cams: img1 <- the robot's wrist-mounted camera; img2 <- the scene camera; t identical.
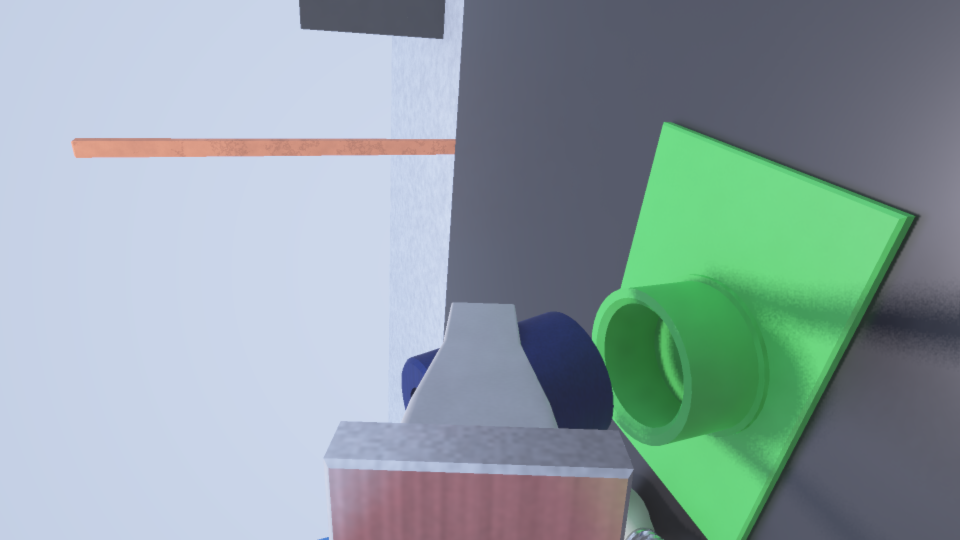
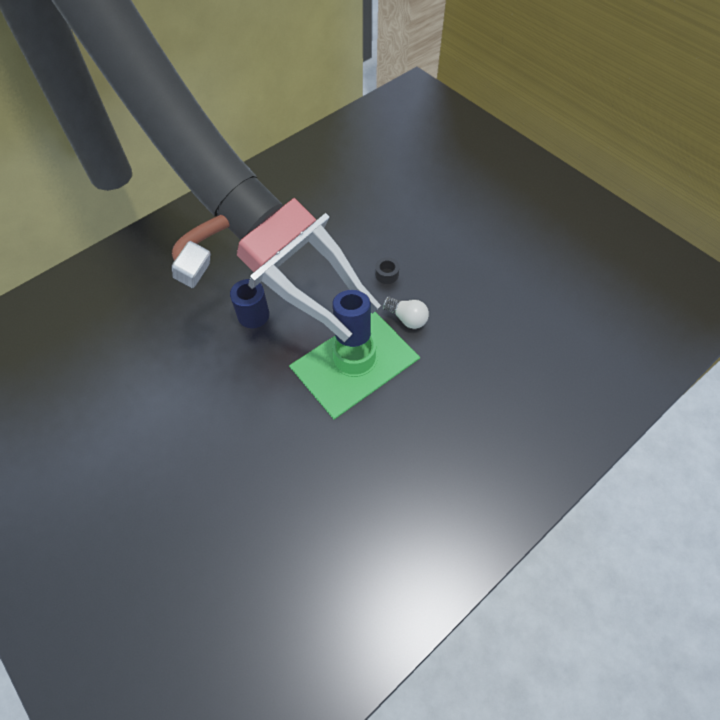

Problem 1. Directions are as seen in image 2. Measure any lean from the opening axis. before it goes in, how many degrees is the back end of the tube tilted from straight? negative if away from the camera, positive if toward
-10°
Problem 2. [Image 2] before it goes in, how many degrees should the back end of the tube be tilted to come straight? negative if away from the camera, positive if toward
+10°
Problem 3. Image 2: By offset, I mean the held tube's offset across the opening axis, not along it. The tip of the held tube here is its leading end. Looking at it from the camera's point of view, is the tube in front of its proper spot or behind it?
front
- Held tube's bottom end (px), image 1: [569, 373]
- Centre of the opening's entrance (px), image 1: [634, 365]
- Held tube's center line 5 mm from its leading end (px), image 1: [555, 379]
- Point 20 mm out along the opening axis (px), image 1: [580, 375]
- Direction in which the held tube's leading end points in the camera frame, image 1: [0.87, -0.24, 0.42]
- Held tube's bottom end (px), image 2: [353, 333]
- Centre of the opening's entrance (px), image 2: [354, 344]
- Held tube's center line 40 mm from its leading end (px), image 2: [351, 306]
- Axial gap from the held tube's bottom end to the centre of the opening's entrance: 23.9 mm
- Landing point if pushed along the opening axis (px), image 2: [353, 345]
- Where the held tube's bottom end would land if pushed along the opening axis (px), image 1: [635, 362]
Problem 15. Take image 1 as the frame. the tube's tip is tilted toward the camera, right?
no
